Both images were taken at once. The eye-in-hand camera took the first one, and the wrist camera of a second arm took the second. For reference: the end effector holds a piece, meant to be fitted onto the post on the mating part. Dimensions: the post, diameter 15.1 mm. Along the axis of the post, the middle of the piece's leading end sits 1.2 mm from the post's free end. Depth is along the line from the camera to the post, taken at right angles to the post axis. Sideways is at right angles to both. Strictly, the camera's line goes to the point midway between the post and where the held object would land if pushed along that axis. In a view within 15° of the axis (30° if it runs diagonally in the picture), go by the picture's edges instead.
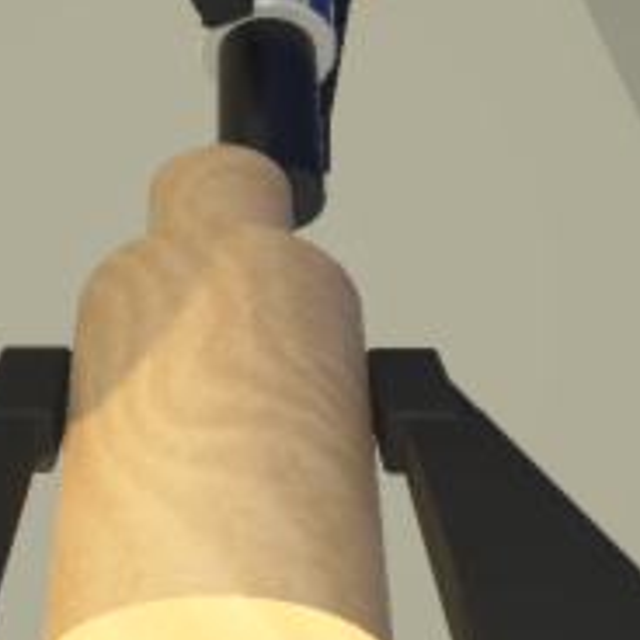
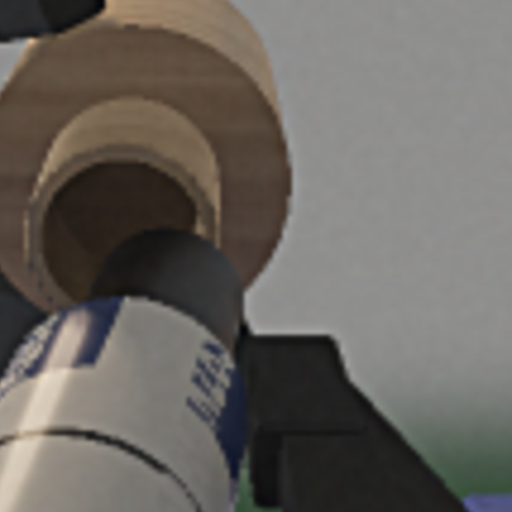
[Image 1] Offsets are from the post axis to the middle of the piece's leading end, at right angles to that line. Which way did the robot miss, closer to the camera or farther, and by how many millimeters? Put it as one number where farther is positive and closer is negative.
-2 mm
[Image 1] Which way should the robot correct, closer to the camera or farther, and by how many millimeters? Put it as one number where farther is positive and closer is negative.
+2 mm
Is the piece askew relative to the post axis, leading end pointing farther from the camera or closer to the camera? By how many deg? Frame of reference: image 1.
6 degrees farther
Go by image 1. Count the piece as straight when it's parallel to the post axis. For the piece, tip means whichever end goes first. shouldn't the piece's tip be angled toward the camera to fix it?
yes
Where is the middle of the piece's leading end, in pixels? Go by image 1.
x=220, y=197
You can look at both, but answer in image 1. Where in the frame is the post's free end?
x=271, y=200
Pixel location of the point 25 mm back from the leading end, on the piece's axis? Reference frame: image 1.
x=219, y=335
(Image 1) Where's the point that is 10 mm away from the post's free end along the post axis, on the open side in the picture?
x=273, y=257
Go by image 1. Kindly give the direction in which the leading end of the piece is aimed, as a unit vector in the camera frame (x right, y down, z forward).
[0.00, -0.74, 0.67]
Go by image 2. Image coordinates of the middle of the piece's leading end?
x=121, y=239
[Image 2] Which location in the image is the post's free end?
x=168, y=300
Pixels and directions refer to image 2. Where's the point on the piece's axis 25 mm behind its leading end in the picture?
x=131, y=181
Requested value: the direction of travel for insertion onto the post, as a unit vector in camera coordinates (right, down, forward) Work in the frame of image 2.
[-0.15, 0.36, -0.92]
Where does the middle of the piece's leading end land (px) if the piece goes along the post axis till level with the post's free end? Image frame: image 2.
x=120, y=243
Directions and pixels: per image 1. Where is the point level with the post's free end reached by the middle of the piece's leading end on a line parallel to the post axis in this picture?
x=220, y=190
